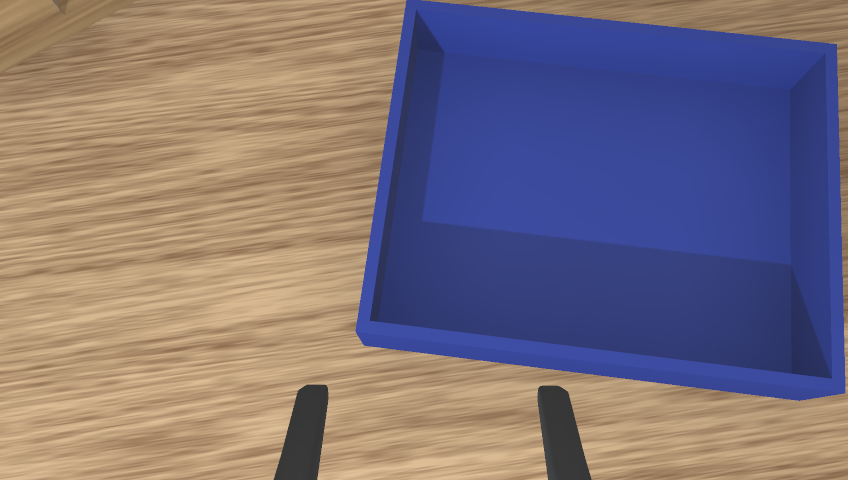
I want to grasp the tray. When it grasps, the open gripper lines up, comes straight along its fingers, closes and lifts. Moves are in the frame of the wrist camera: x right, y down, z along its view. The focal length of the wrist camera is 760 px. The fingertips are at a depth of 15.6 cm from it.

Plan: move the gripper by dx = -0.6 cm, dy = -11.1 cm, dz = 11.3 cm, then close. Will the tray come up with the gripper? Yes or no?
No
